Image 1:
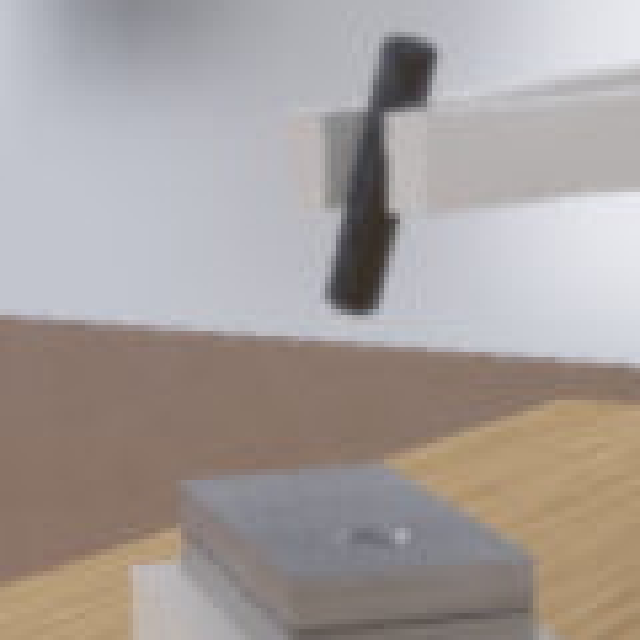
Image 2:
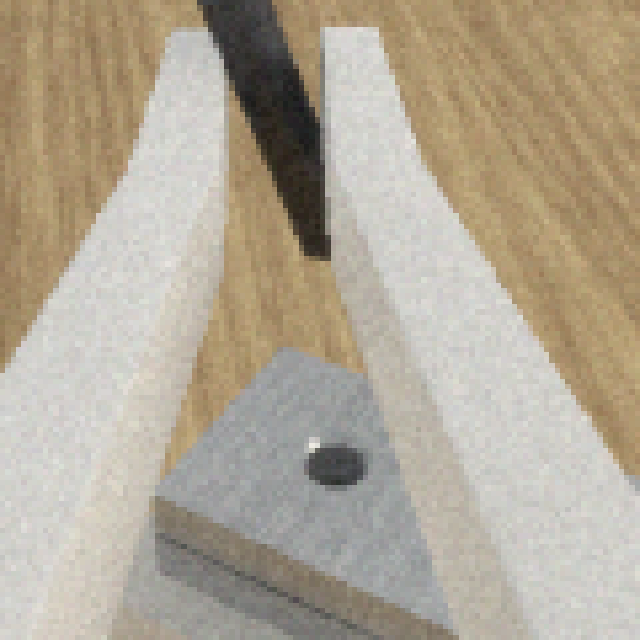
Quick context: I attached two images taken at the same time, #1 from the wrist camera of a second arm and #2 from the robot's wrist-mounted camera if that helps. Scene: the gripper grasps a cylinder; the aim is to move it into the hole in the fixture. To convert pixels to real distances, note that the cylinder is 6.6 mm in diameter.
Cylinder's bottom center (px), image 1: [350, 307]
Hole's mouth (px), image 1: [371, 536]
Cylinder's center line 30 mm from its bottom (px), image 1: [407, 61]
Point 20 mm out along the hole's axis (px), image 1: [367, 370]
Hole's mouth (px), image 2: [336, 461]
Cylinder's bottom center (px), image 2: [333, 245]
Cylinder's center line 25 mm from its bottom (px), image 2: [251, 44]
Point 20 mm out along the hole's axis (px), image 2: [336, 321]
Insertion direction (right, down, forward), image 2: [0.02, 0.87, 0.49]
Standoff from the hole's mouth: 27.8 mm
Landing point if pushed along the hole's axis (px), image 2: [332, 442]
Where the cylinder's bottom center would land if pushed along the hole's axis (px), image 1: [356, 541]

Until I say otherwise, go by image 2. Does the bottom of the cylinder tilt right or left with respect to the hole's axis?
Right

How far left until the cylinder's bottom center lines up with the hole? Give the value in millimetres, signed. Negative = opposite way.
-0.4

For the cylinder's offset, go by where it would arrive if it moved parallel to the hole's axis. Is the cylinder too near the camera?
No

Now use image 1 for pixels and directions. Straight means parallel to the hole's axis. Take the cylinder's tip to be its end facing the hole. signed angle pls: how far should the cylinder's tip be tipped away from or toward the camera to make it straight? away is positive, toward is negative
-12°
